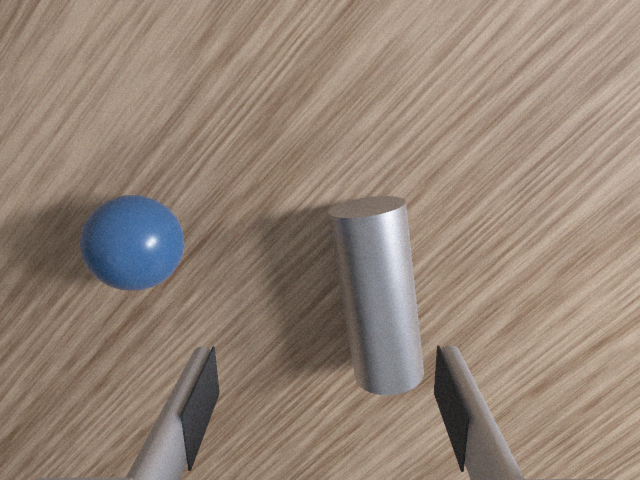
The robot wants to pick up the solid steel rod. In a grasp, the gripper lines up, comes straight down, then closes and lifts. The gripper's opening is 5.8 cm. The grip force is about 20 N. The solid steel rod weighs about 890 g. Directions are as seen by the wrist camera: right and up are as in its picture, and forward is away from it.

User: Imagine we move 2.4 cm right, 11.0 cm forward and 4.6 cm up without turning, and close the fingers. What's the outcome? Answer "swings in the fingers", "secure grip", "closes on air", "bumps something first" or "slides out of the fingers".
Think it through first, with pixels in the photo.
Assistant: Open fingertips: [313, 218] and [426, 217]
Their height above the table: 1.3 cm
Way in: clear.
The fingers overlap it by 2.6 cm from their tips.
Width at the pads: 4.0 cm
Once gripped, the pads press on it head-on.
Weight: about 890 g
Center of mass: [378, 294], 4.2 cm horizontally from the middle of where it's gripped
That's more twist than the pads can resist.
Answer: swings in the fingers
